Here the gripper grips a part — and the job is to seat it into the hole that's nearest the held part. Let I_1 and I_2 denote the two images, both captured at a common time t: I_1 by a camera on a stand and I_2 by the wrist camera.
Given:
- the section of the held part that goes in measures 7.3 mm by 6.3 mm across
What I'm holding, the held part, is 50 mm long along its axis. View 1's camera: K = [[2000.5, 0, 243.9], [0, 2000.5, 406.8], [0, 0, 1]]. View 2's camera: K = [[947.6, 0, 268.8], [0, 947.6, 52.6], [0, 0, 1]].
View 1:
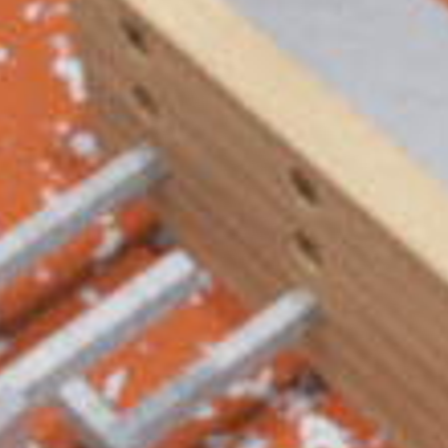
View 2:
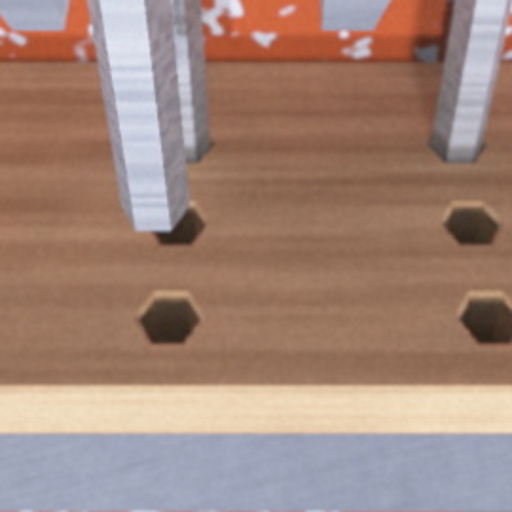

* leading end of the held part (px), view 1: [190, 270]
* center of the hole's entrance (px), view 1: [302, 191]
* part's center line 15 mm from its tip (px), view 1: [106, 329]
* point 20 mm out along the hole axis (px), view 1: [195, 267]
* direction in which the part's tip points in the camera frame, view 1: [0.76, -0.57, 0.31]
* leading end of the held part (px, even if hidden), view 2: [156, 208]
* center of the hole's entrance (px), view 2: [169, 317]
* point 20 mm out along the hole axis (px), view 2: [156, 214]
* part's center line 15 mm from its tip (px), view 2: [143, 110]
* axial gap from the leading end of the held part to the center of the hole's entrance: 21 mm
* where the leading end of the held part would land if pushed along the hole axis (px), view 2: [170, 317]
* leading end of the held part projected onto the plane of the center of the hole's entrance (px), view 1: [302, 191]
